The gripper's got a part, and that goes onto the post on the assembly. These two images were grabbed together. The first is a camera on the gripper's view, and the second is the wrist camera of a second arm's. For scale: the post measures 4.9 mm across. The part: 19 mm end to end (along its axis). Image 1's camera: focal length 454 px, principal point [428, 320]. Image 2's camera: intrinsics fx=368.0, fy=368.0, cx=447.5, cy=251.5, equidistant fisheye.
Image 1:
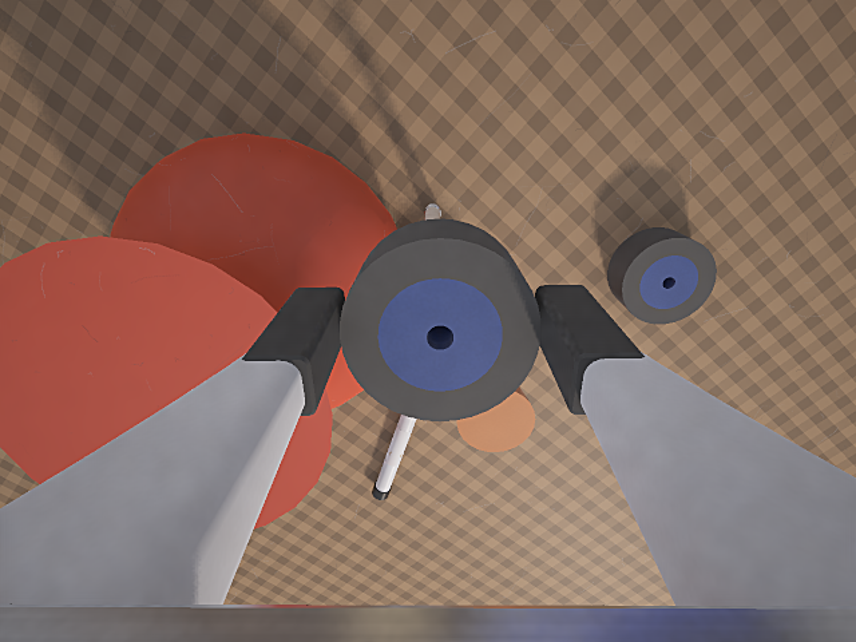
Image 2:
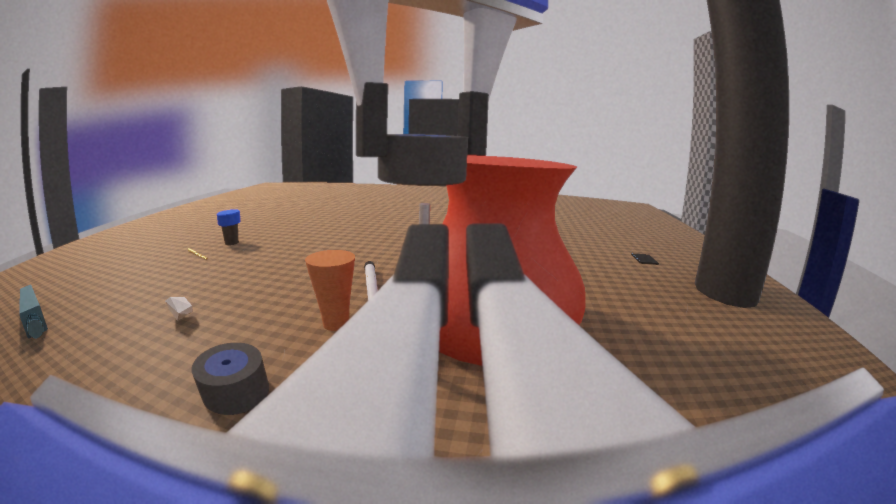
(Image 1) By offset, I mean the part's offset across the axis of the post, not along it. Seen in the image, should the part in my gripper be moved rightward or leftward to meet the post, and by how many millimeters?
Leftward, 2 mm
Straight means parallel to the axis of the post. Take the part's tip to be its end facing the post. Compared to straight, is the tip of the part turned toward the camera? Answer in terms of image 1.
No
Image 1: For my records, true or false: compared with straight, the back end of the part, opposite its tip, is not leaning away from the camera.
True
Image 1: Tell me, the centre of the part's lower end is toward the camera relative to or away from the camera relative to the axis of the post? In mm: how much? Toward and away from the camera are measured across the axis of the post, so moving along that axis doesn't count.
0 mm
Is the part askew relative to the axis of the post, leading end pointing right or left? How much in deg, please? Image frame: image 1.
0 degrees
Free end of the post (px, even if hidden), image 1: [431, 284]
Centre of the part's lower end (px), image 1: [439, 302]
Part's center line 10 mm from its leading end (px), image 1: [439, 319]
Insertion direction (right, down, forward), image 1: [0.01, -0.42, 0.91]
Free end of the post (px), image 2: [424, 203]
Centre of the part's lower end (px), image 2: [421, 179]
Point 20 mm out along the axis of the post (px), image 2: [425, 158]
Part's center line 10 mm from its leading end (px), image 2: [422, 156]
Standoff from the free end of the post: 11 mm
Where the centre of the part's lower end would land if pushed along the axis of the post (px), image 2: [421, 204]
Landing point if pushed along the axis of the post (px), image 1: [438, 285]
